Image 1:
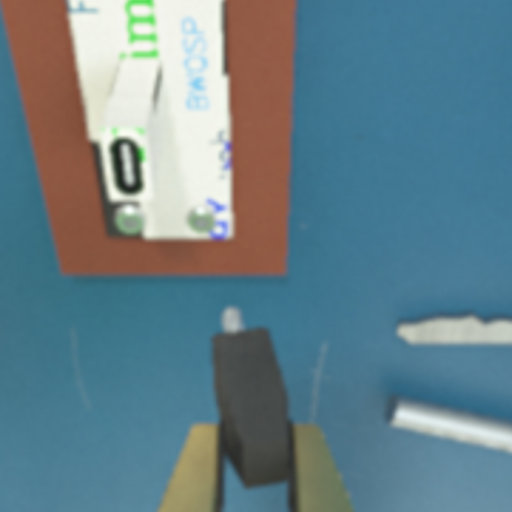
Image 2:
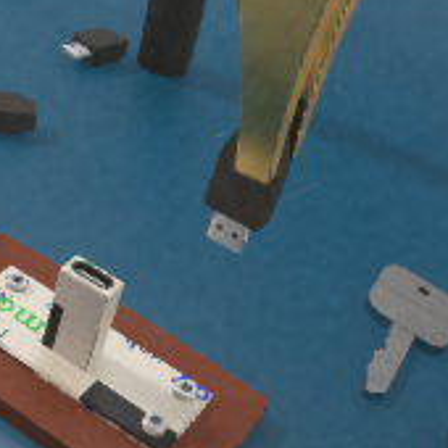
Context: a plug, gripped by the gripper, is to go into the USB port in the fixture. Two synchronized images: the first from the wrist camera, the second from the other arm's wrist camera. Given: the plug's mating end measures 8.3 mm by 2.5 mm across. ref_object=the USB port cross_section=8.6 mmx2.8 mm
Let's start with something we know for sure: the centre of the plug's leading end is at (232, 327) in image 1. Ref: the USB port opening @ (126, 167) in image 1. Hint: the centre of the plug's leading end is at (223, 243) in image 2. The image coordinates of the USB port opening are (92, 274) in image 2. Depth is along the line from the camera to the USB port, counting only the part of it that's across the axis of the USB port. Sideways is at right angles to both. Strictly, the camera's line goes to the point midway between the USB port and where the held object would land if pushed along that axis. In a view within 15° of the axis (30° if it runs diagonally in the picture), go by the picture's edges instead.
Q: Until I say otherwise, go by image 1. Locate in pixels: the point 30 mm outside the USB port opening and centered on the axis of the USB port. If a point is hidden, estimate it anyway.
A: (93, 311)
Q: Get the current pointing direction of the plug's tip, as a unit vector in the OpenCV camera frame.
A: [-0.19, -0.64, 0.74]
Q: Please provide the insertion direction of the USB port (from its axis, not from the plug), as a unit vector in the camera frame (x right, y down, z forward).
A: [0.00, -0.67, 0.74]
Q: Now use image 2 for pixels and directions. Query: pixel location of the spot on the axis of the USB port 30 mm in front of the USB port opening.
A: (125, 154)
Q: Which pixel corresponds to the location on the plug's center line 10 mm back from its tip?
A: (240, 200)
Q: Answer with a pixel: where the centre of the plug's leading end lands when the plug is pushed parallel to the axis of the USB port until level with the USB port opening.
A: (206, 290)
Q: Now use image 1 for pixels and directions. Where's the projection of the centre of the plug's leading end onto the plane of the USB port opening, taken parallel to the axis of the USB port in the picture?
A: (234, 272)
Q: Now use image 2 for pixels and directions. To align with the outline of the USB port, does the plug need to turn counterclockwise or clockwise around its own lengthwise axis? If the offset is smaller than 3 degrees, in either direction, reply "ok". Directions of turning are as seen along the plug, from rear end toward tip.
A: ok
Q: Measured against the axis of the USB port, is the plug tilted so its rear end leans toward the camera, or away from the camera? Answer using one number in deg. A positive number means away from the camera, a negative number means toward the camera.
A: 11
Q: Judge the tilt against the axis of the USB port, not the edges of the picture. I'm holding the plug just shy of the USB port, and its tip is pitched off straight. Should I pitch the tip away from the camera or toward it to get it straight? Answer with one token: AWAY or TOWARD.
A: AWAY
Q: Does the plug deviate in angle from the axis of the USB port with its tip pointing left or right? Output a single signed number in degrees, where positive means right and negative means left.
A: -2
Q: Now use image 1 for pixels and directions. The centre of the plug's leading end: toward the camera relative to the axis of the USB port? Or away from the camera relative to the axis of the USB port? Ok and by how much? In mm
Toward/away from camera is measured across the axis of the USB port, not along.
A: Away, 18 mm
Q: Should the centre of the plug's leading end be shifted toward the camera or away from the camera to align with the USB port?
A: Toward
